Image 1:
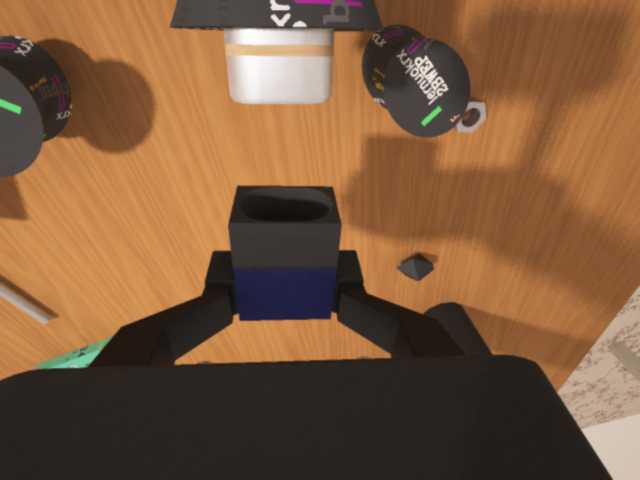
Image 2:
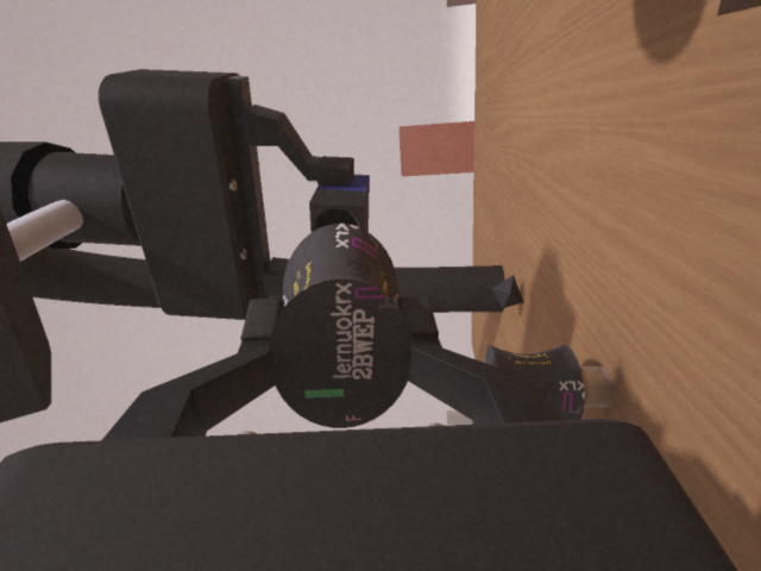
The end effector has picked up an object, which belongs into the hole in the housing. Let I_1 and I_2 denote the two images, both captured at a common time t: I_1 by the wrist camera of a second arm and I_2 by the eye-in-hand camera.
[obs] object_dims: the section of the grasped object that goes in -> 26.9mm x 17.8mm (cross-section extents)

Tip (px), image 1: (281, 99)
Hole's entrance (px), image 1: (285, 203)
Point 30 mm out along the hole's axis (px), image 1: (285, 100)
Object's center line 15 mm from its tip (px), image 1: (279, 34)
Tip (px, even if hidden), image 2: (340, 271)
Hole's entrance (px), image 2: (336, 239)
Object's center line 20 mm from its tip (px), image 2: (341, 301)
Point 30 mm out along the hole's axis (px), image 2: (326, 274)
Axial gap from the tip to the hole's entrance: 29 mm
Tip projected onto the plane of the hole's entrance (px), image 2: (349, 237)
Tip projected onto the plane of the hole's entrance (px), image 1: (282, 194)
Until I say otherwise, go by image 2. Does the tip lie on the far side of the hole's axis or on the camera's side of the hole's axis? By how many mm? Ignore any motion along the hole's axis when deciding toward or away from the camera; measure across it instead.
2 mm to the camera's side
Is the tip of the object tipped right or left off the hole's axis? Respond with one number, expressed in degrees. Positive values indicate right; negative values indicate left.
-7
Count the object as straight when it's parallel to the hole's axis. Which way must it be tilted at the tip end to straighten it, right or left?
right
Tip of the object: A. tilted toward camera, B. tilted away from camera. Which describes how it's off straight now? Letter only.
B
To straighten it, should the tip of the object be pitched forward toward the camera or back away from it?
The tip should be pitched forward toward the camera.
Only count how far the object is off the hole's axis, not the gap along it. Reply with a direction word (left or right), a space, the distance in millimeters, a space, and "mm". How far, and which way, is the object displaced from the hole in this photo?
right 5 mm
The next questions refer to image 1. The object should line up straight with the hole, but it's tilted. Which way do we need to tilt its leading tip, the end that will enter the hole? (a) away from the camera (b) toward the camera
a
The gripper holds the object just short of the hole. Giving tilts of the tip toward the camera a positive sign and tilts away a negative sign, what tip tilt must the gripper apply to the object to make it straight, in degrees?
-8°
